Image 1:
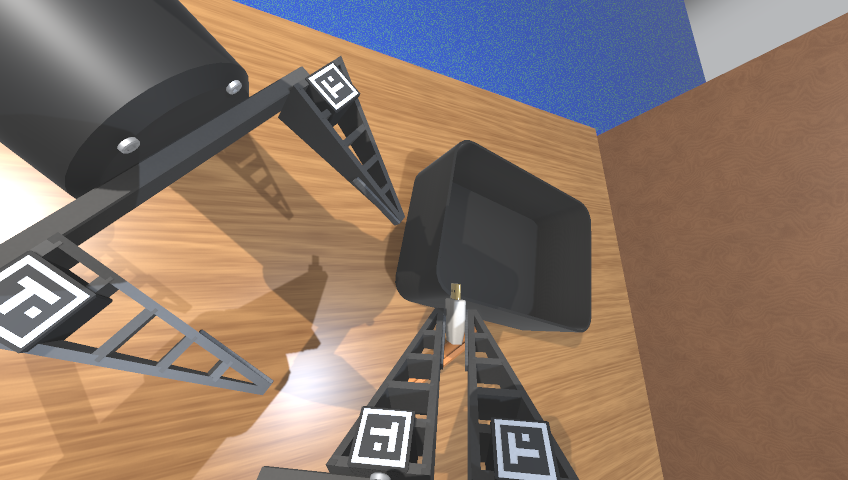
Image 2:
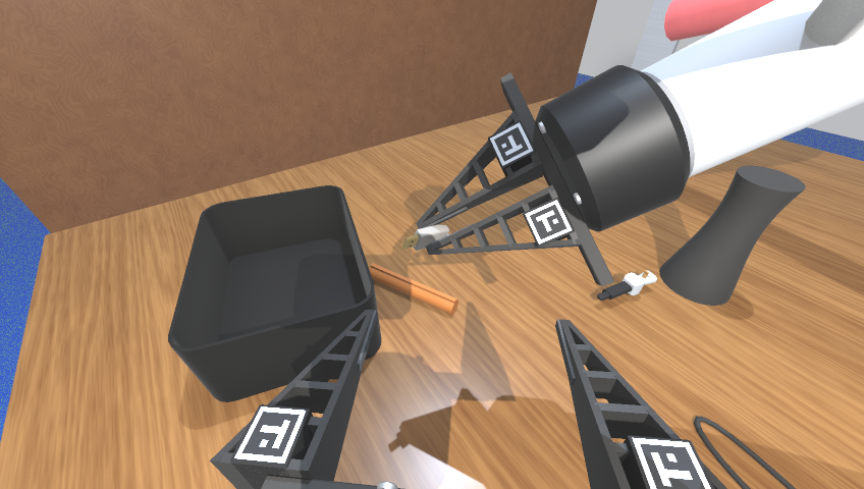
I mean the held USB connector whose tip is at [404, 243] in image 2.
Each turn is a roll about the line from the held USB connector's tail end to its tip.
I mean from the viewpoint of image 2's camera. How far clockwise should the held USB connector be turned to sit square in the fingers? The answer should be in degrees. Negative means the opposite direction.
20.2
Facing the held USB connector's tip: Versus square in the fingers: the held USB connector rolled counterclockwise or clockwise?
counterclockwise
